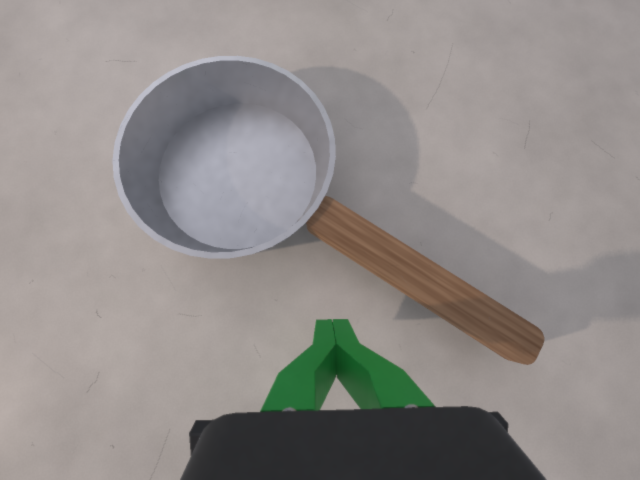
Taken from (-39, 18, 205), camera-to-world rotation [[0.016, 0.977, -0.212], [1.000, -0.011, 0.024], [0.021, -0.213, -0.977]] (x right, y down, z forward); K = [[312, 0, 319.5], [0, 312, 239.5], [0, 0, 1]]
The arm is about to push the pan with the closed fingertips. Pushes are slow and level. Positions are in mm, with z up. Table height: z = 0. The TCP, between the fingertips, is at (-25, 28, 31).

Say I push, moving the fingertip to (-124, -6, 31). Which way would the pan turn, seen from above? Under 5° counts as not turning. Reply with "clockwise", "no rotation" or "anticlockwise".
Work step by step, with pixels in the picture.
The push goes from (332, 334) to (271, 163).
In the picture, it goes mostly up.
The center of mass is at (252, 177). Projected to the push's height, it's at (246, 165).
The push's line passes right of the center of mass.
Pushing up, right of the center of mass, turns it counterclockwise.
Answer: anticlockwise

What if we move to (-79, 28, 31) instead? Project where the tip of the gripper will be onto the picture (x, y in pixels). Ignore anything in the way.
(329, 235)

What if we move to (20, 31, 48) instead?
(342, 439)

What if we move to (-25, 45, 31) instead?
(362, 333)
